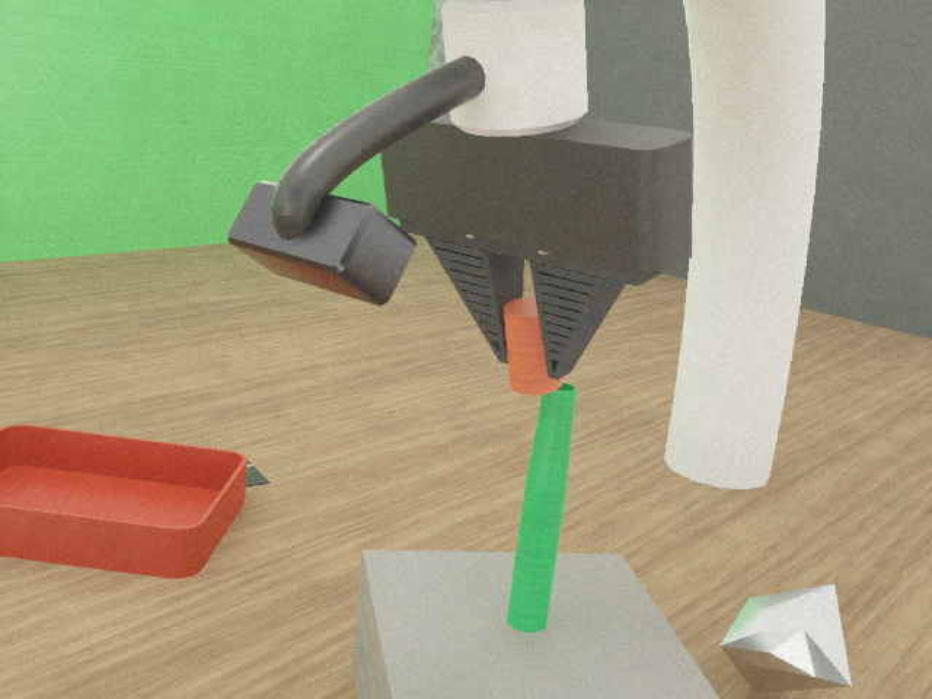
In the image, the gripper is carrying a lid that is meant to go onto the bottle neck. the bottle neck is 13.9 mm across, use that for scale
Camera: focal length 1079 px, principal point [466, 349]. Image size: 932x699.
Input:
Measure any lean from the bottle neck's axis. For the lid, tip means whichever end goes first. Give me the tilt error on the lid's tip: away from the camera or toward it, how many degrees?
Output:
Away from the camera, 10°
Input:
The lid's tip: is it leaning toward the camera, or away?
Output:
away
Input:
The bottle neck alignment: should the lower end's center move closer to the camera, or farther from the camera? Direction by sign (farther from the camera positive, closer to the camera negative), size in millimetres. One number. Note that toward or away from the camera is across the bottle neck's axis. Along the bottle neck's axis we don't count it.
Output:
15
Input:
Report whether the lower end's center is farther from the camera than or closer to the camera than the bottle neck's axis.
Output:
Closer
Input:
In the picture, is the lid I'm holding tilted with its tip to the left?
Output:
No
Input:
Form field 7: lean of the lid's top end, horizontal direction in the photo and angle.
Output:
Left, 10°
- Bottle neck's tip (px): [560, 386]
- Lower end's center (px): [536, 383]
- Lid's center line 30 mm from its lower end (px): [531, 310]
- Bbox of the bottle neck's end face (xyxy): [542, 380, 577, 392]
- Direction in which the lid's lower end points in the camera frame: [0.08, 0.91, 0.41]
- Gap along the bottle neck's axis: 4 mm
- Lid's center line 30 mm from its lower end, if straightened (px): [546, 307]
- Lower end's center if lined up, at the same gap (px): [561, 376]
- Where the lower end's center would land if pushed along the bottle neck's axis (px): [534, 394]
